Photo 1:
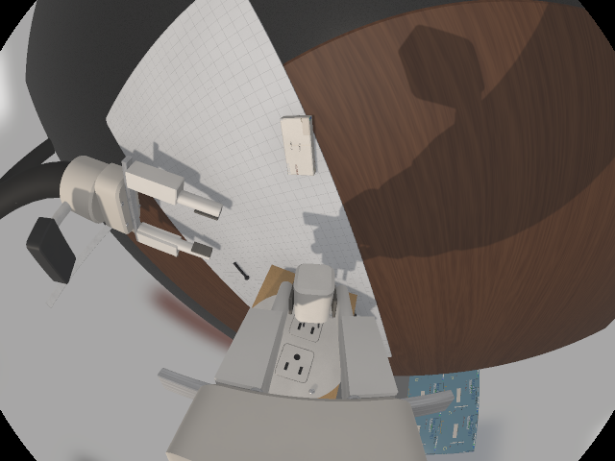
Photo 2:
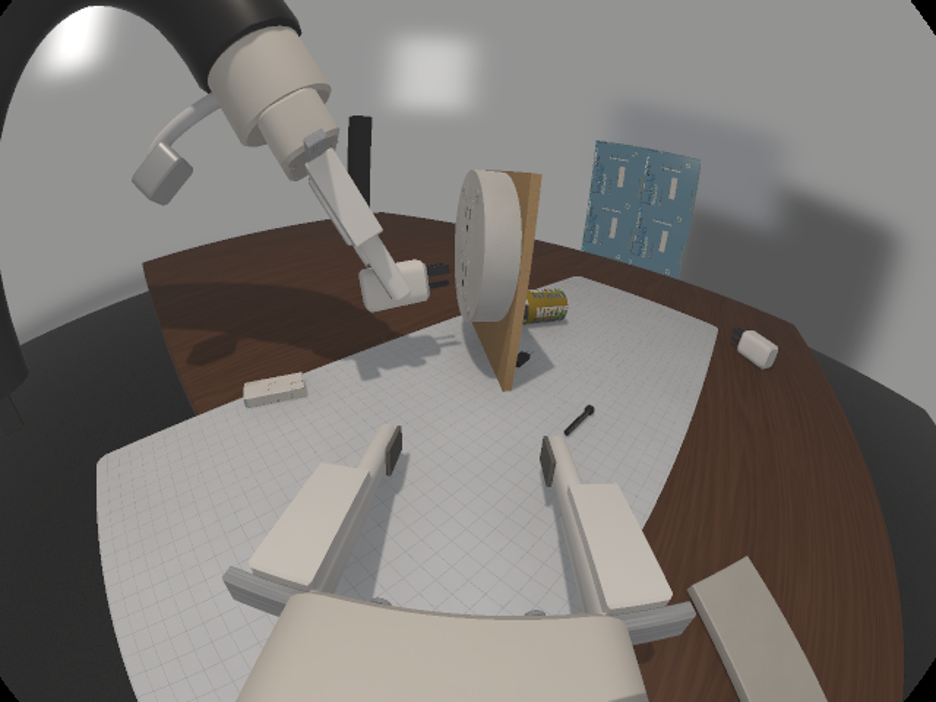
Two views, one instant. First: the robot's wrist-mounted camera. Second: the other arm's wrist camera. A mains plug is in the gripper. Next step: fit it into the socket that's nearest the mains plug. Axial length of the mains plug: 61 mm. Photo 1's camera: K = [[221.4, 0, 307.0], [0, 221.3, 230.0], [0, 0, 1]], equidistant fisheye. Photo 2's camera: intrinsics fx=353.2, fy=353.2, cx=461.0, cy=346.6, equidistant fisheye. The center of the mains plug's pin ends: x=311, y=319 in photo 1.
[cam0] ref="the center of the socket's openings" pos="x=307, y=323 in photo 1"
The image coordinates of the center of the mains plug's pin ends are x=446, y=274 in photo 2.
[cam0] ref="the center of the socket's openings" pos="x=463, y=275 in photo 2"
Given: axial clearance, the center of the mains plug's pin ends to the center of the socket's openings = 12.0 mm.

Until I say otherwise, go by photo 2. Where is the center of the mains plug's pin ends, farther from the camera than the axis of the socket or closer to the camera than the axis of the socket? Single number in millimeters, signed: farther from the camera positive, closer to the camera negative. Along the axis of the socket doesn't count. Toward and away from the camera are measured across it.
1.0

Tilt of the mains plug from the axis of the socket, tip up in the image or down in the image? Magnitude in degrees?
10° up

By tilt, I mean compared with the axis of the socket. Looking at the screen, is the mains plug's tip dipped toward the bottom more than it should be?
No

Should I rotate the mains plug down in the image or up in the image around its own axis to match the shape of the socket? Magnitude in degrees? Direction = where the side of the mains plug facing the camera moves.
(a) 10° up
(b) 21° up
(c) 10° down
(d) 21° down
c

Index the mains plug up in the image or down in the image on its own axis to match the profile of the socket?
down

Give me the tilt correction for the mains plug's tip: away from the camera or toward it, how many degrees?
Toward the camera, 11°

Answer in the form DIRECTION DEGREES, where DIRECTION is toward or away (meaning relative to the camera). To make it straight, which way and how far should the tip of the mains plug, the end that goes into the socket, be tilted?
toward 11
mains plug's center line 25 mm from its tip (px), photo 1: x=312, y=304
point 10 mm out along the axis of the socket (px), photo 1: x=310, y=320
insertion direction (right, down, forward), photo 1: [-0.22, 0.66, 0.72]
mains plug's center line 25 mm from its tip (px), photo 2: x=413, y=280
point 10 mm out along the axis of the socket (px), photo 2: x=449, y=275
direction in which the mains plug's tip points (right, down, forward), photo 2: [0.92, -0.23, 0.32]
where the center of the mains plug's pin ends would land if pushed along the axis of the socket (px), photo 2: x=463, y=274
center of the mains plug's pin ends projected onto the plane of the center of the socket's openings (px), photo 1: x=308, y=323
